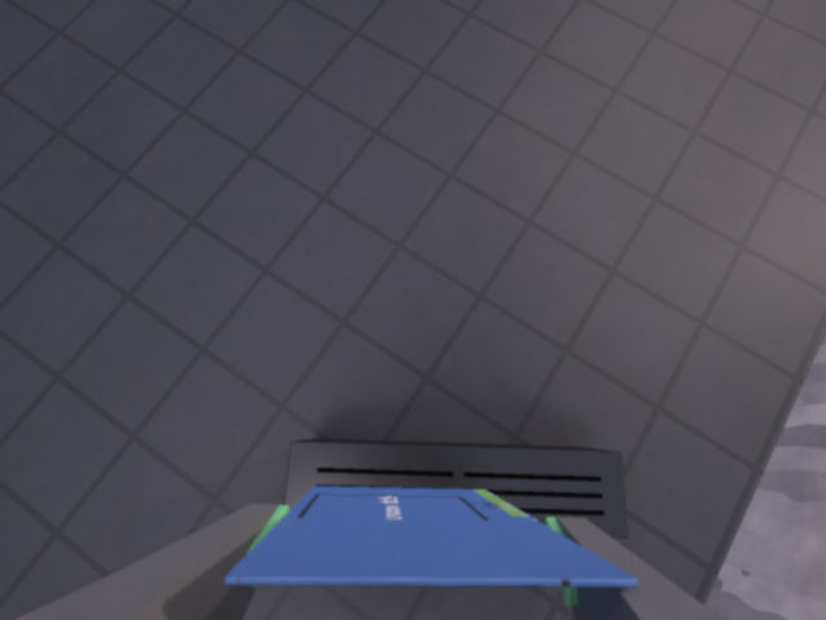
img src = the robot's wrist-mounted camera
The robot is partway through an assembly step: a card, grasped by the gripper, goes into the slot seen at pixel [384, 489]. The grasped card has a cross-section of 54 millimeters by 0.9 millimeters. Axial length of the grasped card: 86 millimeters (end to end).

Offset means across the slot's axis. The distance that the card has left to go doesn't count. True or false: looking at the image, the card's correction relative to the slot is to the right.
False
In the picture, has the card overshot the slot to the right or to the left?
It has overshot to the right.
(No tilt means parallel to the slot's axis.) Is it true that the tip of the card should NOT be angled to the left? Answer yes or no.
yes
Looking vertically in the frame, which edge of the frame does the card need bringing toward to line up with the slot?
The bottom edge
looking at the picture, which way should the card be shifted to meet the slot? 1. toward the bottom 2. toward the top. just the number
1
